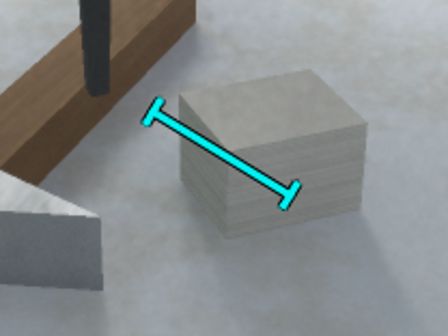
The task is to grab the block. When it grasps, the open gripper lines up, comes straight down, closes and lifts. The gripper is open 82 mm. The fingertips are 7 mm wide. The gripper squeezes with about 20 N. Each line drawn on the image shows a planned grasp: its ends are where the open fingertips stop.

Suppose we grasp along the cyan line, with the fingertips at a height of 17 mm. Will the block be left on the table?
No
